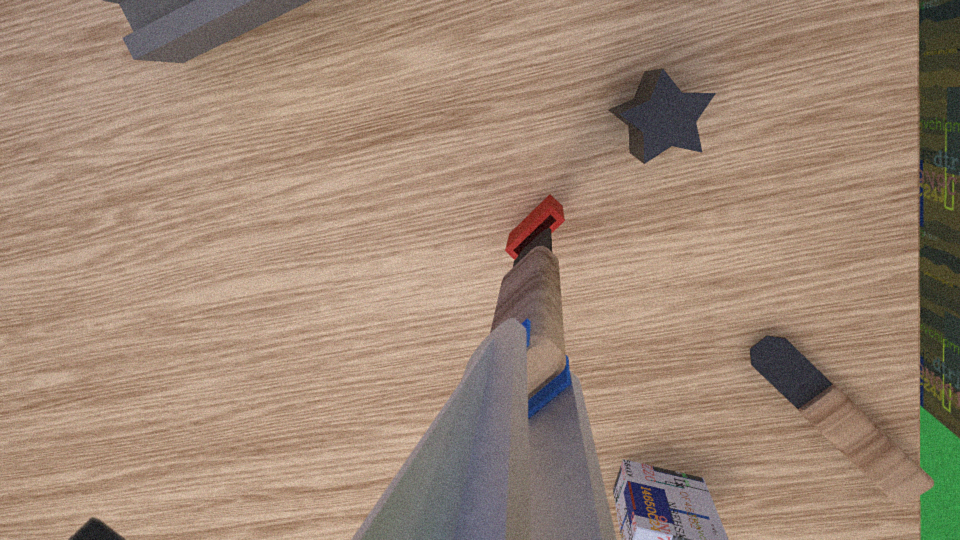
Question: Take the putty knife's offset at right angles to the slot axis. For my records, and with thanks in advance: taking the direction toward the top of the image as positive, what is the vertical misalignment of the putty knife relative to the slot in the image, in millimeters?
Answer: -1 mm
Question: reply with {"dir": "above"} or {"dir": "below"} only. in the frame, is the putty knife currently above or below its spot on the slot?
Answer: {"dir": "below"}
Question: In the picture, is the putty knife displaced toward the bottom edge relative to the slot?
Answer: Yes
